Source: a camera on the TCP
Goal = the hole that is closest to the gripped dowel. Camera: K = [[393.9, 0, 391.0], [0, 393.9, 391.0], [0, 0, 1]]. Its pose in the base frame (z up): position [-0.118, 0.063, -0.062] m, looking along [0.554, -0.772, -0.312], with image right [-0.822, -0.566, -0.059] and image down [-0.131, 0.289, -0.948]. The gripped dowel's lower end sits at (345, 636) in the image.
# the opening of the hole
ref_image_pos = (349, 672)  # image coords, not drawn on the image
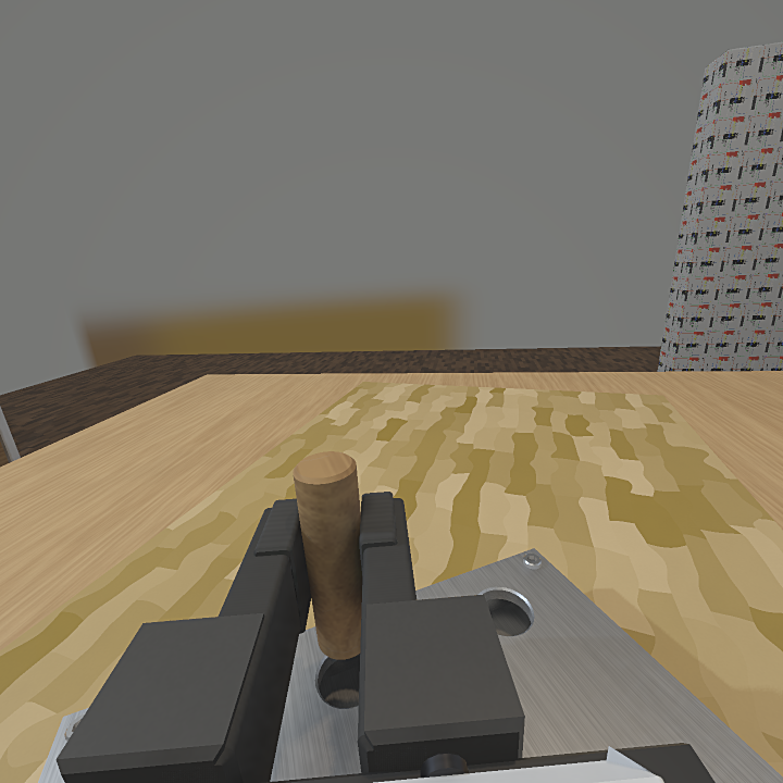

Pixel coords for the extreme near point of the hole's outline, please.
(353, 705)
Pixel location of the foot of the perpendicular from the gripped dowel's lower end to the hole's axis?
(345, 639)
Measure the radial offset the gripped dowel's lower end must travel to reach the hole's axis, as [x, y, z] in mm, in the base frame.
[-0.5, 0.6, 0.0]
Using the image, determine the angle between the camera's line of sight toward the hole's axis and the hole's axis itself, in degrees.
37
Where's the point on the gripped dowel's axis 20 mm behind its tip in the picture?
(337, 572)
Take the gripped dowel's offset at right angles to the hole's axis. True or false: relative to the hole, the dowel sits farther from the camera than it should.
True
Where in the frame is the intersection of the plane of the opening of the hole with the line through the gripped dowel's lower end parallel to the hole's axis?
(349, 669)
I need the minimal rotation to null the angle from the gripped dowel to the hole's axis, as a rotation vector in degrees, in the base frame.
[0, 0, 0]
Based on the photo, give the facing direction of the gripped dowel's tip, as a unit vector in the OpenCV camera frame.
[0.06, 0.95, 0.31]
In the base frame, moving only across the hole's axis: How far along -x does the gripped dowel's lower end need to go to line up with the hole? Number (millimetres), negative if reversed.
0.5
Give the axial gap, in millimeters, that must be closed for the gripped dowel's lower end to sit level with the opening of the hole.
11.3 mm
